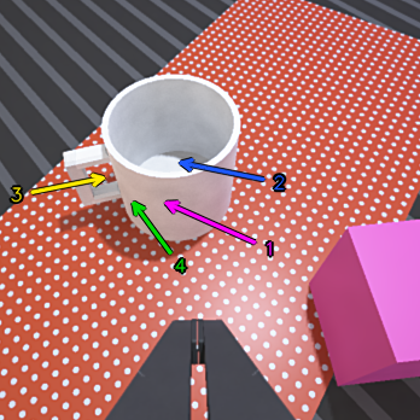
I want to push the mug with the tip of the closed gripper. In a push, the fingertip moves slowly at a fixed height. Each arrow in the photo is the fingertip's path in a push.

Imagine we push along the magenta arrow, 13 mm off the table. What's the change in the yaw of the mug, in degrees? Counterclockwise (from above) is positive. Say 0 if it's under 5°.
-25
